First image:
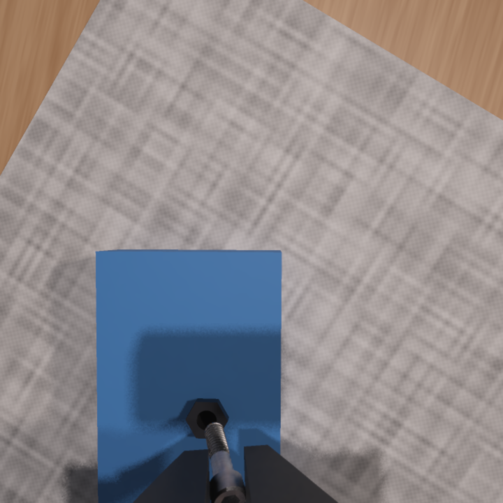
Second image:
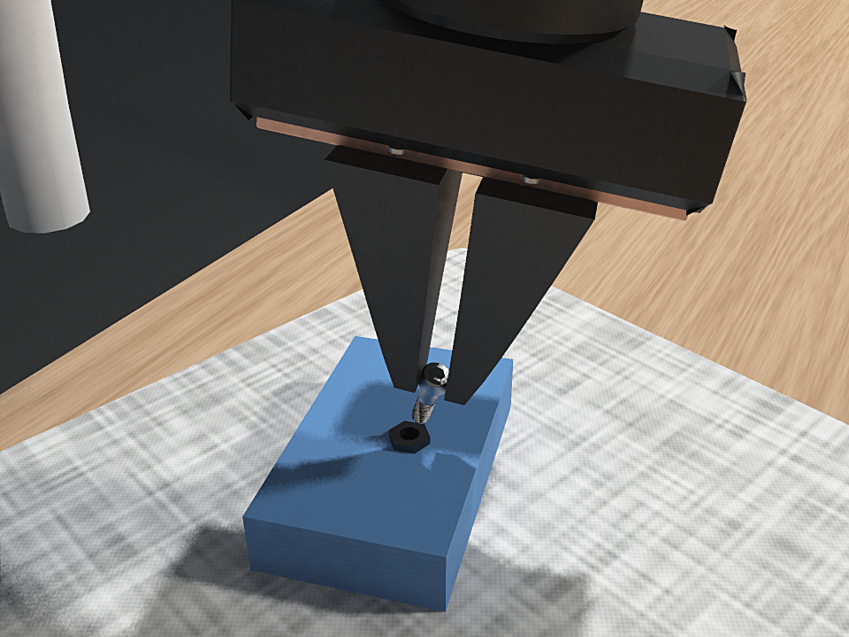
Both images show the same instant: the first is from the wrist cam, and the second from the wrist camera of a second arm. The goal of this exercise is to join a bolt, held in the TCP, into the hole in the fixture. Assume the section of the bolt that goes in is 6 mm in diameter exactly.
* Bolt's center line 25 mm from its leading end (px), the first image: [229, 501]
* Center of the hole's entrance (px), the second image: [409, 433]
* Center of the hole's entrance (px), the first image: [206, 420]
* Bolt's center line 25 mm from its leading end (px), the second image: [436, 374]
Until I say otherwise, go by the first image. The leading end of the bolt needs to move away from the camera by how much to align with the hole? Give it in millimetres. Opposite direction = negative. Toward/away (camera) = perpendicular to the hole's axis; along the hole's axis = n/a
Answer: 1.7
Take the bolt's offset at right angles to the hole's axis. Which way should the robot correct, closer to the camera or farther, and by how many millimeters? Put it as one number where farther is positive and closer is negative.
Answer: +1.7 mm
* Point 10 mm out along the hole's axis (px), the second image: [408, 409]
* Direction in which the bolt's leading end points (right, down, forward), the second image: [-0.21, 0.60, 0.78]
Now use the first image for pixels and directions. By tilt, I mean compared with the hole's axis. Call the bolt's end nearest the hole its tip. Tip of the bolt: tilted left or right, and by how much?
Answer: Left by 22°
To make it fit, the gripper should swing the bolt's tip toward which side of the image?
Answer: Right
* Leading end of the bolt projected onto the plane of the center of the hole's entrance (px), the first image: [217, 418]
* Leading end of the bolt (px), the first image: [213, 429]
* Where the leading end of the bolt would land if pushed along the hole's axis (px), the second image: [420, 434]
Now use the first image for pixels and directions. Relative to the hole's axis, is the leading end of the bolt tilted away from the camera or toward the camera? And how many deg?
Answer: Toward, 10 degrees
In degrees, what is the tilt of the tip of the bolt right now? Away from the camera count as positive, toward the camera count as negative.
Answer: -10°
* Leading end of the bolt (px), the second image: [420, 416]
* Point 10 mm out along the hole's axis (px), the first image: [201, 435]
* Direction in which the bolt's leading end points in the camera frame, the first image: [-0.25, -0.31, 0.92]
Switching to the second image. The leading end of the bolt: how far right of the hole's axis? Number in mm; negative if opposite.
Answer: 3.6
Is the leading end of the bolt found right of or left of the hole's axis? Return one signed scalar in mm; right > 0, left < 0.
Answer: 3.6
